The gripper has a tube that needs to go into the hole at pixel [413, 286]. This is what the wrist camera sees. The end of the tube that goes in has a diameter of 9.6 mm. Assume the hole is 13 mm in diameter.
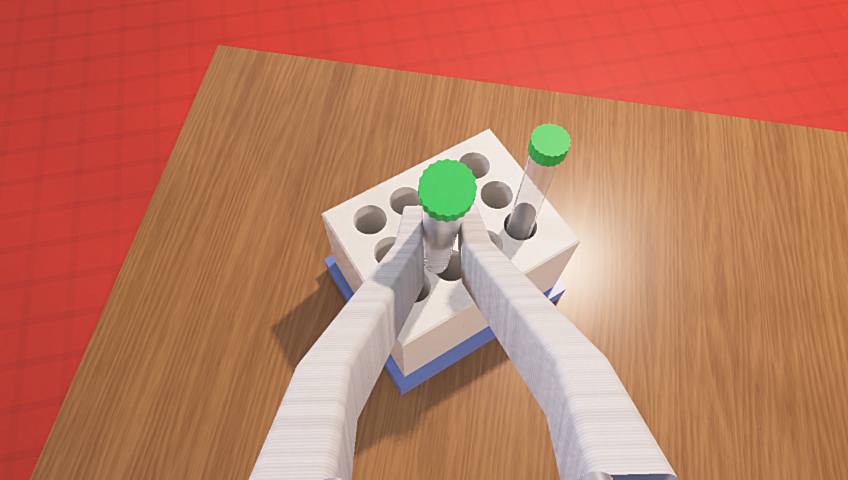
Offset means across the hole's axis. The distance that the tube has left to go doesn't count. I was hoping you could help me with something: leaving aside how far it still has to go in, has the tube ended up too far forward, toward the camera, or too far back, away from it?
back

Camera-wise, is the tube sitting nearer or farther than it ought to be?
farther

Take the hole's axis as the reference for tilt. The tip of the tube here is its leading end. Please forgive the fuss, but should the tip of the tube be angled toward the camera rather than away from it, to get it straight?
Yes

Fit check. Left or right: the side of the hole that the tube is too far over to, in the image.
Right

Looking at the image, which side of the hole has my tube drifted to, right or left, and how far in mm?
Right, 7.8 mm
